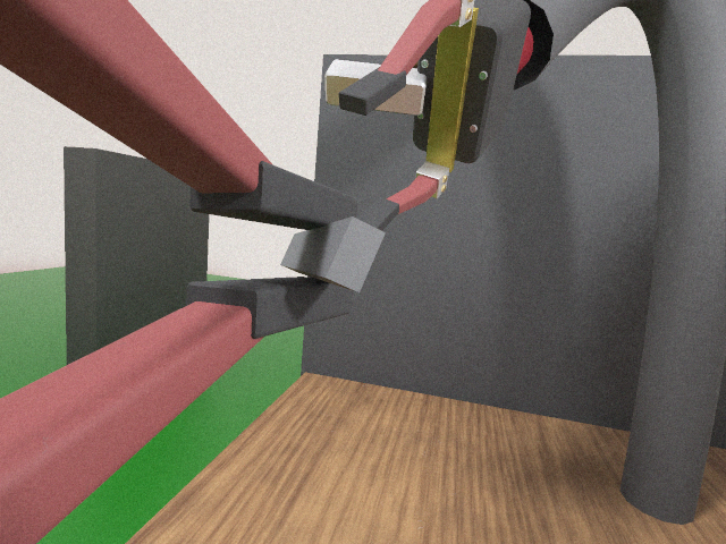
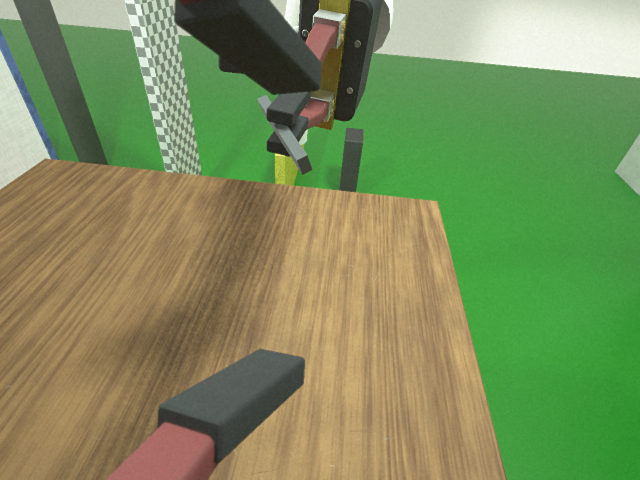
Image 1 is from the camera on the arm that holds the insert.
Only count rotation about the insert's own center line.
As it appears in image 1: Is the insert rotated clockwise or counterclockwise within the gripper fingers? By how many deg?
clockwise, 21 deg

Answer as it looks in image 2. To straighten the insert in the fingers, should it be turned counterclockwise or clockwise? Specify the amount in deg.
clockwise, 21 deg

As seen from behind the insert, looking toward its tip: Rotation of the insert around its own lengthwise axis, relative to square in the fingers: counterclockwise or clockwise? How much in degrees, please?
clockwise, 21 deg

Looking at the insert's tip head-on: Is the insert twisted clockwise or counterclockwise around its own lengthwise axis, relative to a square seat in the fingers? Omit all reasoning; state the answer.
counterclockwise
